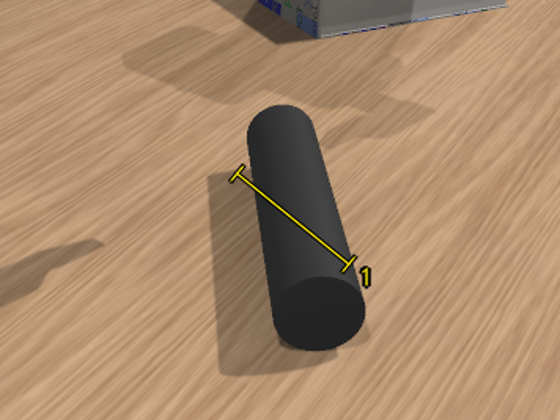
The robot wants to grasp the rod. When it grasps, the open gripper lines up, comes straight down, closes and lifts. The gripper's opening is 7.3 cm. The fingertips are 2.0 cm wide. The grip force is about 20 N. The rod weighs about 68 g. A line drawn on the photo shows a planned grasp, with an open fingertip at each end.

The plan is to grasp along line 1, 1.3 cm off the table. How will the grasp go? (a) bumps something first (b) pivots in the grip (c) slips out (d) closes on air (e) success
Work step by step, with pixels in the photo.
Open fingertips: (237, 173) and (348, 264)
Way in: a finger hits the rod at (328, 237).
Answer: a
